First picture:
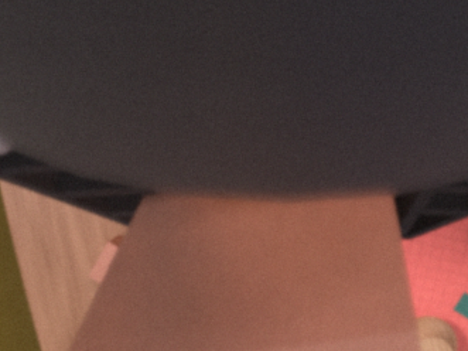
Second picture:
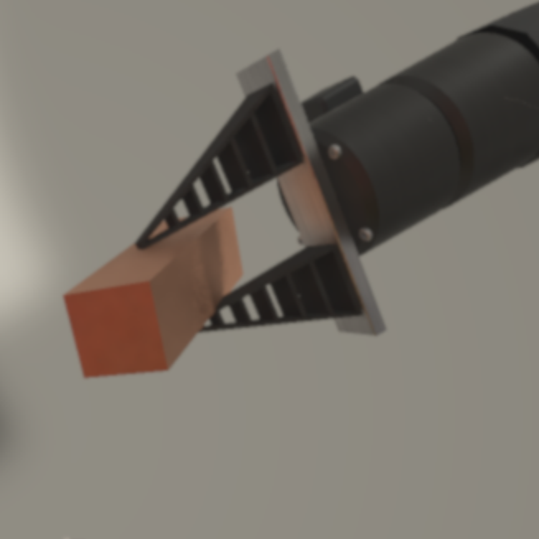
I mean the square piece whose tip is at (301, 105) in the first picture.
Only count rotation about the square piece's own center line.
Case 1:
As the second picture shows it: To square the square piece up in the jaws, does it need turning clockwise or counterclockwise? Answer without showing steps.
counterclockwise
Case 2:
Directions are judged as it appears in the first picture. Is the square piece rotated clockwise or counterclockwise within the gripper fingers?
counterclockwise
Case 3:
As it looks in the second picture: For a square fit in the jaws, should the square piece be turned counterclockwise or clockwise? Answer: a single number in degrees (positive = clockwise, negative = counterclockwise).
-12
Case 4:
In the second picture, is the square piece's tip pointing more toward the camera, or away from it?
toward
